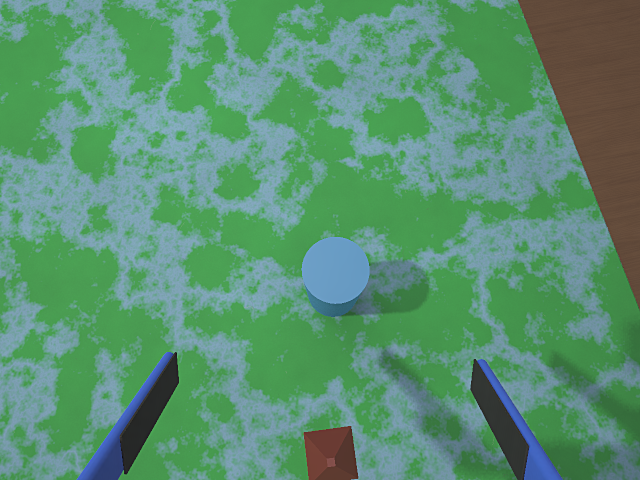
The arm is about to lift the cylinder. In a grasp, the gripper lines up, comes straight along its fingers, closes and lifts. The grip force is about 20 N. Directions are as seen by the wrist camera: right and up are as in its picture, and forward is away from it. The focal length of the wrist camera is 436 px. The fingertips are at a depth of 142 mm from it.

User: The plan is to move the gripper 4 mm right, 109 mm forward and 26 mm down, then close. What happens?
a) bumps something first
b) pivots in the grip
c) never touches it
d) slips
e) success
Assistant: c
